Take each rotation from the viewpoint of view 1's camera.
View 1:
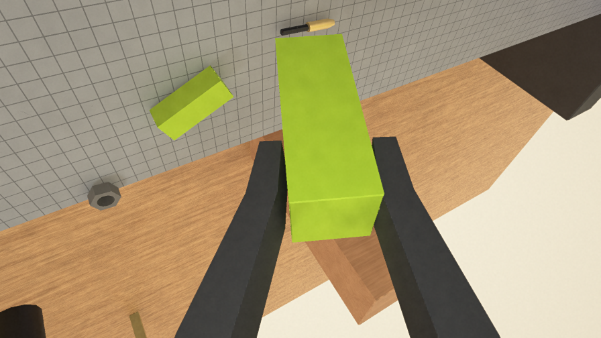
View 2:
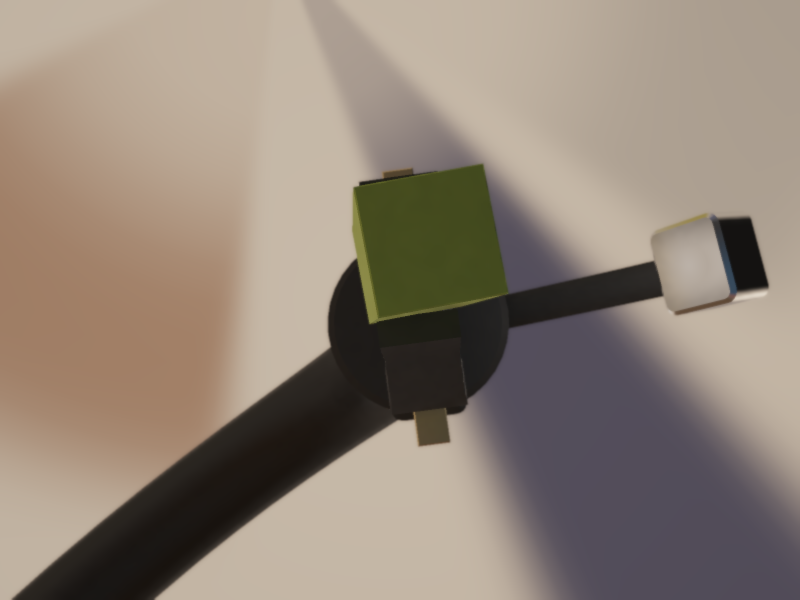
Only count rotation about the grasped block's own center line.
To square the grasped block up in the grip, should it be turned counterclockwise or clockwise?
counterclockwise
